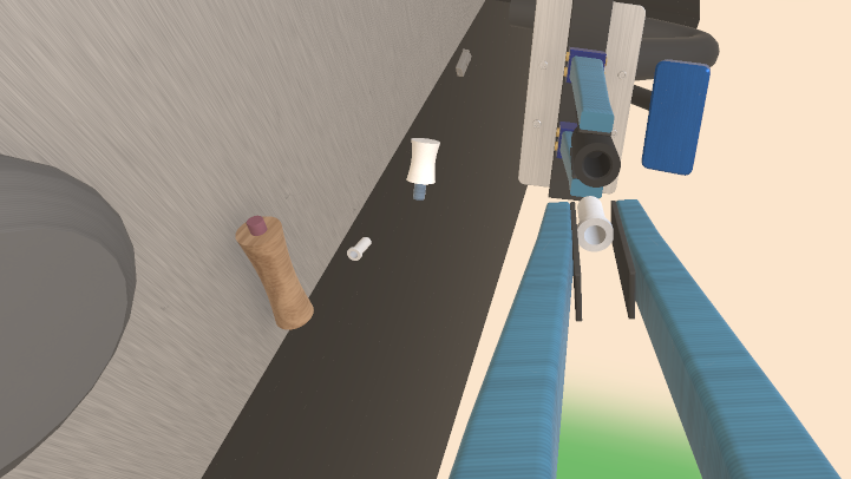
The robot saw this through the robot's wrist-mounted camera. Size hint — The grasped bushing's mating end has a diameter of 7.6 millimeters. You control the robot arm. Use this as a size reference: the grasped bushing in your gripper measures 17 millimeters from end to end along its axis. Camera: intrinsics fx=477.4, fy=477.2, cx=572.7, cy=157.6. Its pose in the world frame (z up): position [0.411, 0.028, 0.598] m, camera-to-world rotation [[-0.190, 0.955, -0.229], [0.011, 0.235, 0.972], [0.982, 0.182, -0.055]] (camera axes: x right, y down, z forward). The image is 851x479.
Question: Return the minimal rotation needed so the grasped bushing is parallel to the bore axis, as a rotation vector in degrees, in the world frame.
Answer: [1, 0, -2]
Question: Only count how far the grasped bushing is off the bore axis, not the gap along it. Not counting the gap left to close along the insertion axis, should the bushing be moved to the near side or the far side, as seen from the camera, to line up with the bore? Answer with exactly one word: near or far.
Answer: near
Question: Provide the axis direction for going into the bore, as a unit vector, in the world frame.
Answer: [-0.50, 0.85, -0.14]
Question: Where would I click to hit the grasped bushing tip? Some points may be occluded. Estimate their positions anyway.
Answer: (589, 207)
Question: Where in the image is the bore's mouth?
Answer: (597, 165)
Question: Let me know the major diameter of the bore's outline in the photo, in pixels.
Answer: 27
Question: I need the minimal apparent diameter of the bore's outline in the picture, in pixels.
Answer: 25
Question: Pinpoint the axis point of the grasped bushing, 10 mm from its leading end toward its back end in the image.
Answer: (592, 222)
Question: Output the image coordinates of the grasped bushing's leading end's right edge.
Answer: (602, 205)
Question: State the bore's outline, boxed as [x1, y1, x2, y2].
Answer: [583, 152, 610, 178]
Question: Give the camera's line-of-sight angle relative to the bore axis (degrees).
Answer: 19
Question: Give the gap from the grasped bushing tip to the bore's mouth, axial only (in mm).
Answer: 20
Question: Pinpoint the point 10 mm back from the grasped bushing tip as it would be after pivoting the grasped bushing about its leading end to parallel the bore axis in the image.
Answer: (592, 221)
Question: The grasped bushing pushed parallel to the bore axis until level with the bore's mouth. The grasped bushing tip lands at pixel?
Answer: (586, 184)
